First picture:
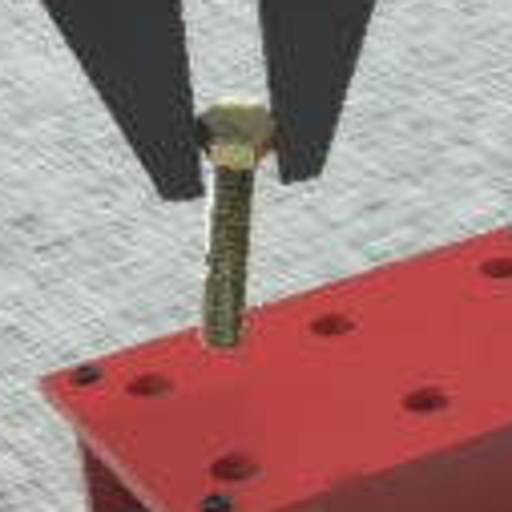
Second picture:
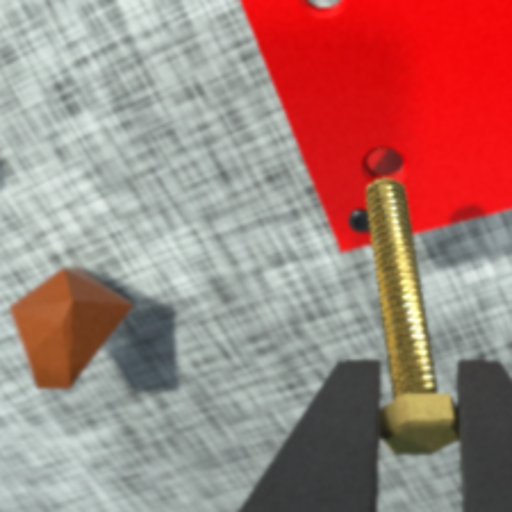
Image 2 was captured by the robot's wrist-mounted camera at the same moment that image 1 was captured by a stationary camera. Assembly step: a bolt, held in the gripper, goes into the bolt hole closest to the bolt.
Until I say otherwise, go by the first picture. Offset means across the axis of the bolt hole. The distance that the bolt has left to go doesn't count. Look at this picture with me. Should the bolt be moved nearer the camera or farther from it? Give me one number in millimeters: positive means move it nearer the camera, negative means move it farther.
+5.6 mm

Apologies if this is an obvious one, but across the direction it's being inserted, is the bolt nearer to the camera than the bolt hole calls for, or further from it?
further

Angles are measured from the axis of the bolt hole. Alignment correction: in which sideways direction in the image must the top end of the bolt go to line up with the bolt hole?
Left

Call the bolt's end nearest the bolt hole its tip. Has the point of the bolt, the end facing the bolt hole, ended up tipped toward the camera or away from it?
Away from it
